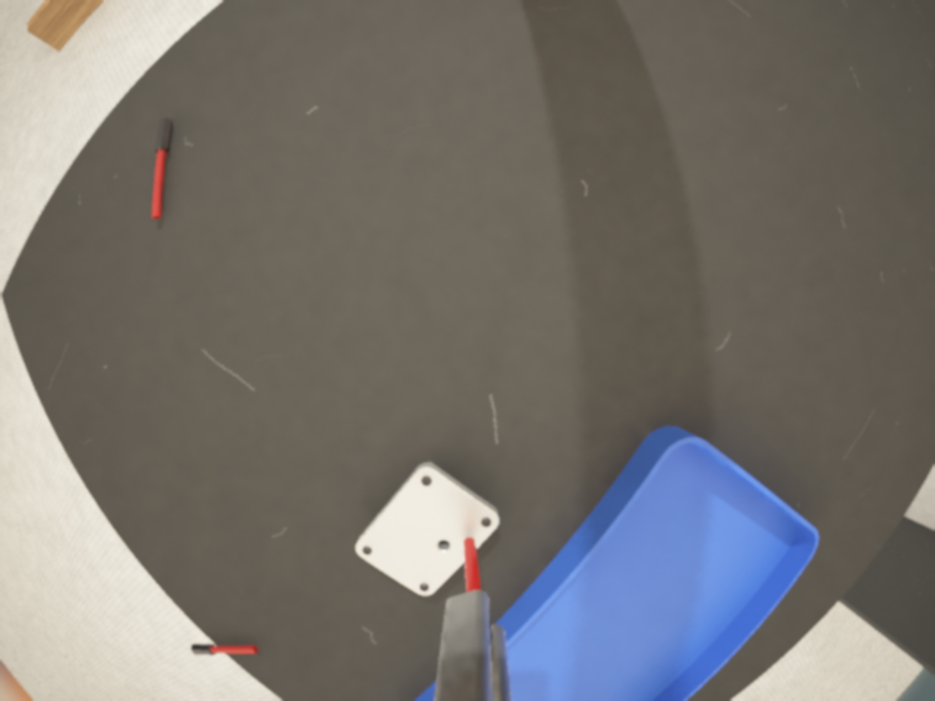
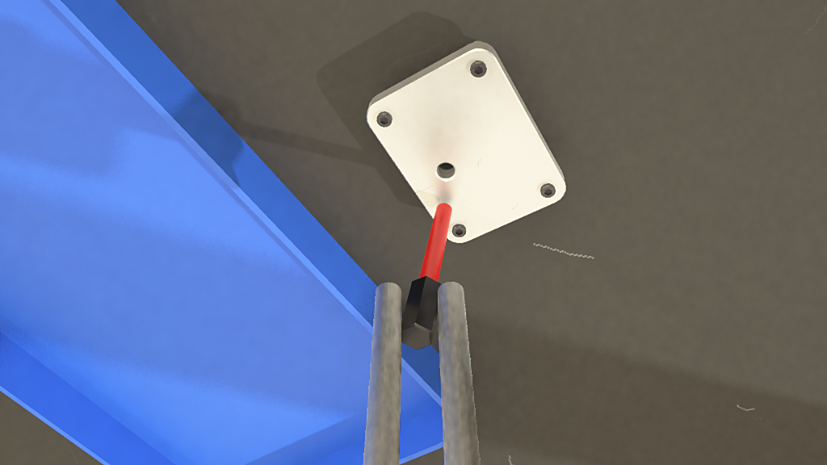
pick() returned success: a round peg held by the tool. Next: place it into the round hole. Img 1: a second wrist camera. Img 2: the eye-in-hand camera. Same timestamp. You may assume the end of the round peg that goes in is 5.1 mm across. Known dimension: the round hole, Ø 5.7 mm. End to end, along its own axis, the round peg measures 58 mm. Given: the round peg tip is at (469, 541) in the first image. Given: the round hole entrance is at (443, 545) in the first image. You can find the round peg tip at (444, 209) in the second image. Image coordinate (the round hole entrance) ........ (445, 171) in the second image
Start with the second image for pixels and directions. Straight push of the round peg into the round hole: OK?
No. Tilt the round peg's rear end 5° right, pivoting on its tip. Shift the round peg 1.2 cm to the near side. Then push it straight in.

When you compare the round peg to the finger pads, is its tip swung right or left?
right
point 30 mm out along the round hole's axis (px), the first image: (440, 585)
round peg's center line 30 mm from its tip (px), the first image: (473, 587)
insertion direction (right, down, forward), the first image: [-0.03, -0.06, 1.00]
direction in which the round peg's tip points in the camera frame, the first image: [-0.06, -0.13, 0.99]
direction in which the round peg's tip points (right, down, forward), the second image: [0.15, -0.55, 0.82]
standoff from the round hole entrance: 0.3 cm
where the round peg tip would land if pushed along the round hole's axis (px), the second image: (444, 204)
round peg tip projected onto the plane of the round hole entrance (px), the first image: (469, 537)
